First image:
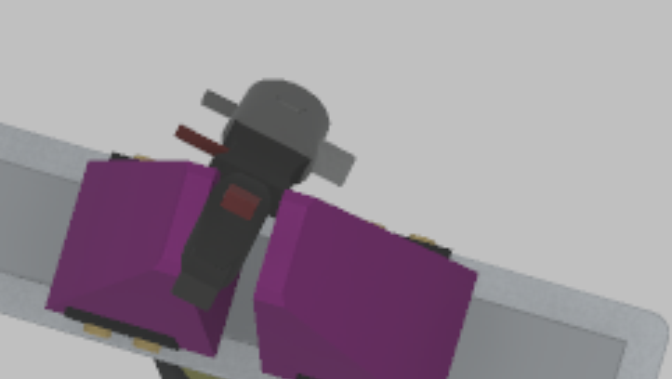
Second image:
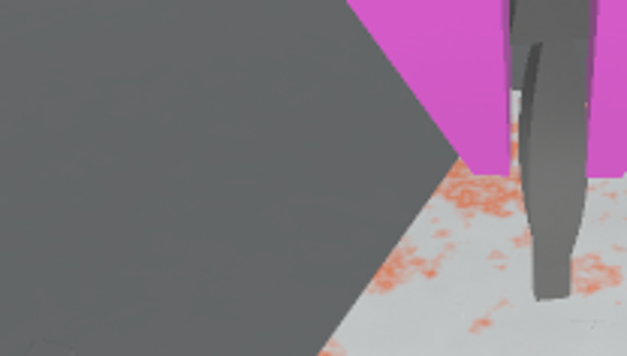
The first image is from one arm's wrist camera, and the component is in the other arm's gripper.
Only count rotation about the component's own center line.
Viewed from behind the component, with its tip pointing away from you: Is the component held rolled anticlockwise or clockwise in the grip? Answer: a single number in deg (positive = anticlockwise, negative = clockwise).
12
